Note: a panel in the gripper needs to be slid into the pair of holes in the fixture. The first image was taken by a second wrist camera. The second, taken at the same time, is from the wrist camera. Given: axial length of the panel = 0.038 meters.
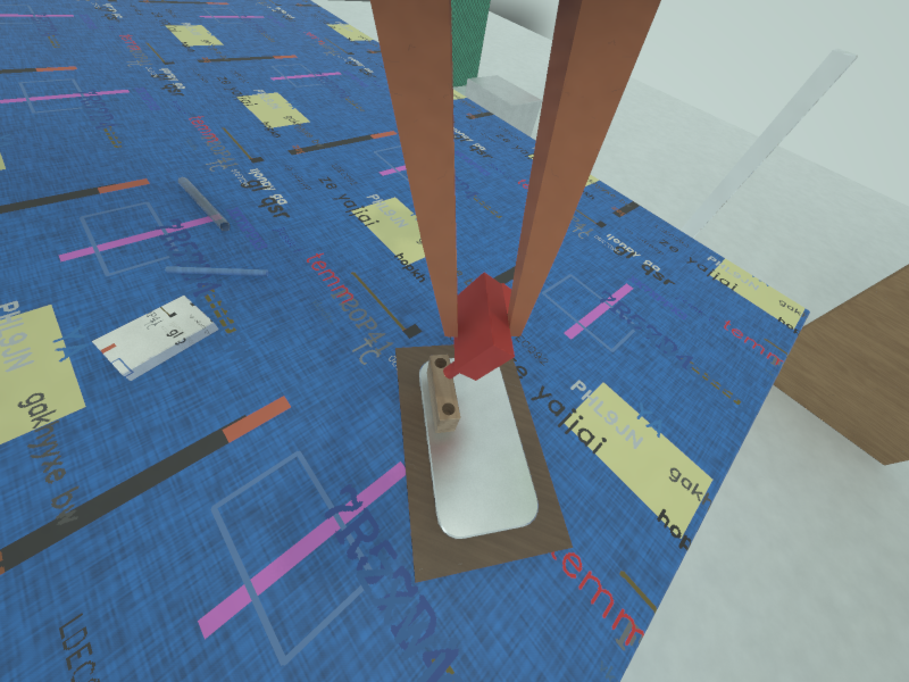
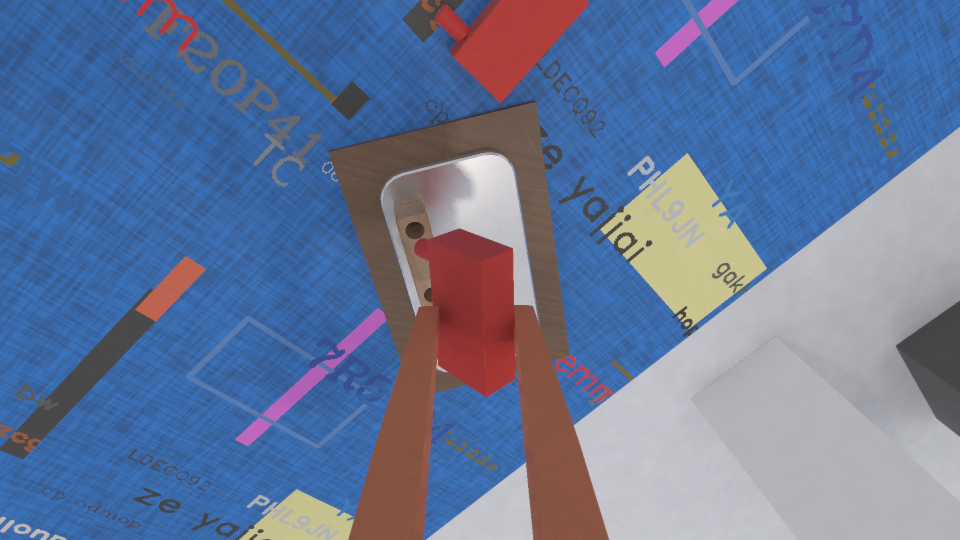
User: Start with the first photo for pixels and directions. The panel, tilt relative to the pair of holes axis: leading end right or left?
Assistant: Left
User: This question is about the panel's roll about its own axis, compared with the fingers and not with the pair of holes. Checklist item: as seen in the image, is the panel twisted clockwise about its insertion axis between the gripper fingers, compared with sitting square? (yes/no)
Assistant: No
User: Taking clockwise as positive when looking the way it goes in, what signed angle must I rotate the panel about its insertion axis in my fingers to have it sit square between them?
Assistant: 3°
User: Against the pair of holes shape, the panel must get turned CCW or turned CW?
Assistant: CCW
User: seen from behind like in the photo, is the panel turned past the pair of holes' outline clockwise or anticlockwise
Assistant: clockwise
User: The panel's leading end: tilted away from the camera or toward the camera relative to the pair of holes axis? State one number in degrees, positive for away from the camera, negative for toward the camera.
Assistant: -12
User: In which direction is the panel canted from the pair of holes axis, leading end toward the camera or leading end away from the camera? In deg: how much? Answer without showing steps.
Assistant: 12° toward
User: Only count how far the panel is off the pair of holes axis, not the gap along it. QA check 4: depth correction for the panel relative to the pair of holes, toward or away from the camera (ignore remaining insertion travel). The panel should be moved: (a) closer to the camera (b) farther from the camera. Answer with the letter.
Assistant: a
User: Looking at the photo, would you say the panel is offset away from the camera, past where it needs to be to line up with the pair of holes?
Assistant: Yes
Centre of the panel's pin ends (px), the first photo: [447, 349]
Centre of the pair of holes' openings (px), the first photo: [444, 384]
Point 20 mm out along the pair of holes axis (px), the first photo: [449, 368]
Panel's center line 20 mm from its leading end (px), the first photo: [472, 330]
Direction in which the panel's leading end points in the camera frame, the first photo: [-0.65, 0.50, 0.57]
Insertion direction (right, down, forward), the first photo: [-0.16, 0.57, 0.80]
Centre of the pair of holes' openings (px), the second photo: [424, 263]
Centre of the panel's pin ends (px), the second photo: [424, 286]
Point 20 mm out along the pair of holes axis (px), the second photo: [429, 288]
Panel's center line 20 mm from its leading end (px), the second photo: [461, 305]
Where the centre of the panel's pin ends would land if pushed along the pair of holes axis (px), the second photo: [417, 250]
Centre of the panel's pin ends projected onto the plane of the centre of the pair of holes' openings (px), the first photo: [440, 375]
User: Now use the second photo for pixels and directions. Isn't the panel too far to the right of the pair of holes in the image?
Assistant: No
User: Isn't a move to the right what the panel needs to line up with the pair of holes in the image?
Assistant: Yes
